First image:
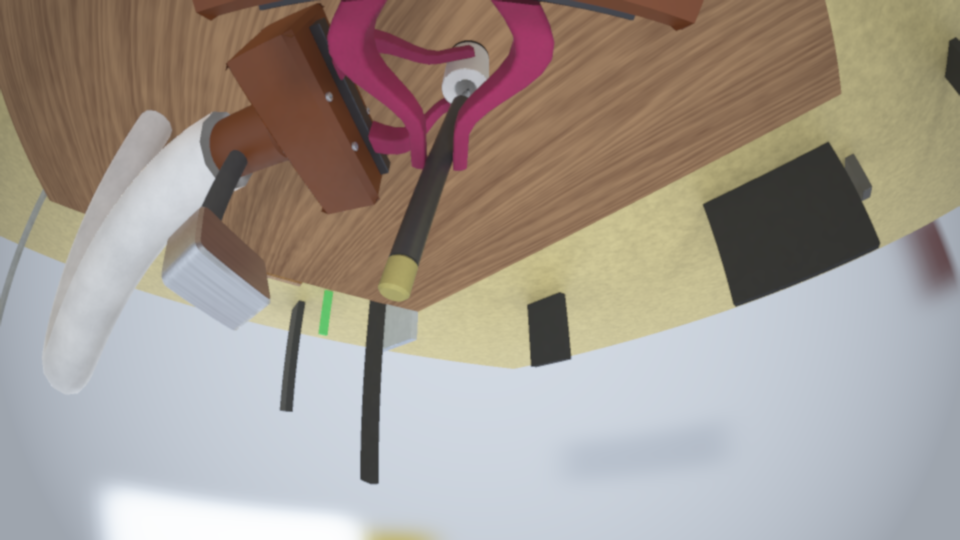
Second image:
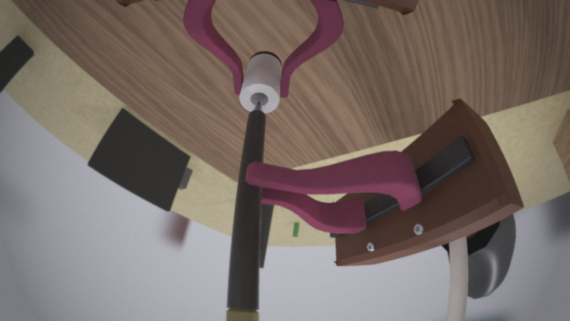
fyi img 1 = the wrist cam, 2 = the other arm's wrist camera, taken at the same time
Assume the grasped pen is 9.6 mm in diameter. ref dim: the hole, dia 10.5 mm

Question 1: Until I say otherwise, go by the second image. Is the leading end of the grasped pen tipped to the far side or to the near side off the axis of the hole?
Far side
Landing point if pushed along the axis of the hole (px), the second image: (259, 101)
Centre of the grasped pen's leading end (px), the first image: (468, 89)
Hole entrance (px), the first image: (465, 88)
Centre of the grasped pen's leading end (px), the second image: (258, 102)
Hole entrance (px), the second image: (259, 100)
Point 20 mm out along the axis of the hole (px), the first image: (463, 110)

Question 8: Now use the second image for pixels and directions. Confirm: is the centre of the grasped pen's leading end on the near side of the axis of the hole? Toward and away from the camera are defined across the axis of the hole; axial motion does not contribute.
No
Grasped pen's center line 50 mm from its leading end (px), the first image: (443, 149)

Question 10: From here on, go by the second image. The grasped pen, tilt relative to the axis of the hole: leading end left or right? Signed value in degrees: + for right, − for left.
-0.8
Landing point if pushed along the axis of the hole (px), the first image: (468, 88)
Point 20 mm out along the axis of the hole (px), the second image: (255, 125)
